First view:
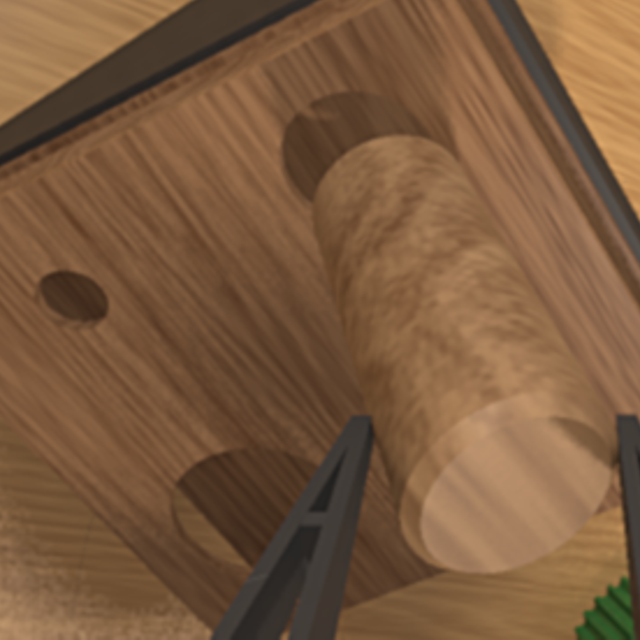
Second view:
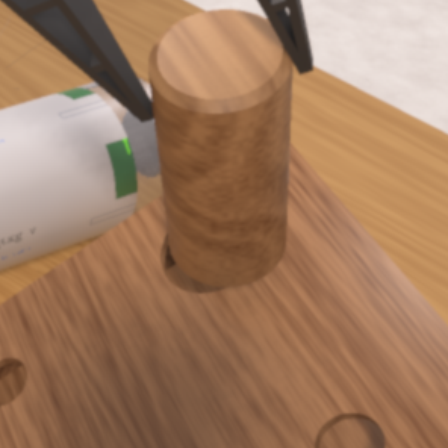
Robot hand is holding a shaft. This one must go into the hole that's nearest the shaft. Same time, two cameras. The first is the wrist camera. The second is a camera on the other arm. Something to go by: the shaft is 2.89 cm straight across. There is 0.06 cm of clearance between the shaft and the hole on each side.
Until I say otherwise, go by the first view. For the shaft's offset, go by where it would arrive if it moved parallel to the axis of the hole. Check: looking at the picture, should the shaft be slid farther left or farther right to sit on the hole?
Farther left
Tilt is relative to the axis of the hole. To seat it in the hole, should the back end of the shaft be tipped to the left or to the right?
left
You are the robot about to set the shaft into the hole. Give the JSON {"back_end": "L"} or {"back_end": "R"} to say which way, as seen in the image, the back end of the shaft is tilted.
{"back_end": "R"}
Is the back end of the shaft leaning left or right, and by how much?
Right, 20°
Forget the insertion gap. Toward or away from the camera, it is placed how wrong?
Too far away from the camera
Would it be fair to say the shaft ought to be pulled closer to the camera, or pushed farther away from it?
pulled
